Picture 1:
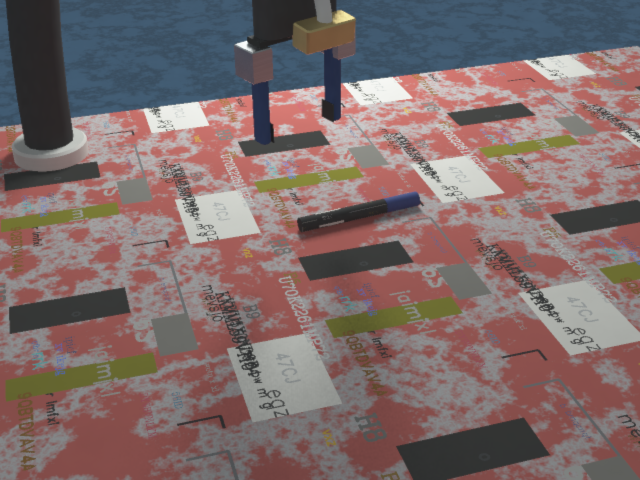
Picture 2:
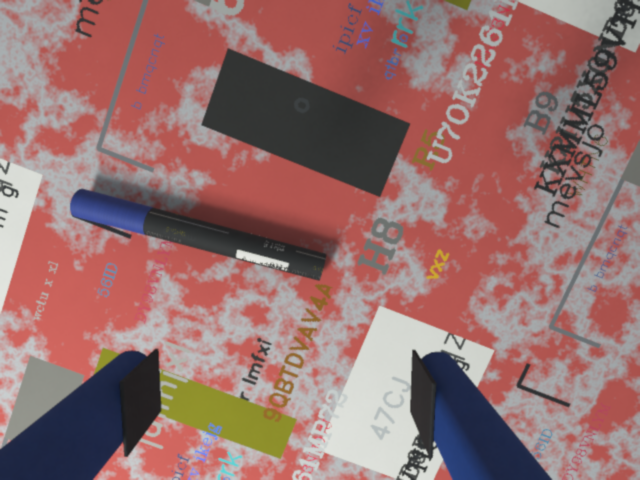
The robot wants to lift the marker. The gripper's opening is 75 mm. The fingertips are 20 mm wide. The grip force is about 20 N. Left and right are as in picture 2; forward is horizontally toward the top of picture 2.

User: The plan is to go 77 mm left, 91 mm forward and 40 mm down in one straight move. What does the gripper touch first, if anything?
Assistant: Nothing
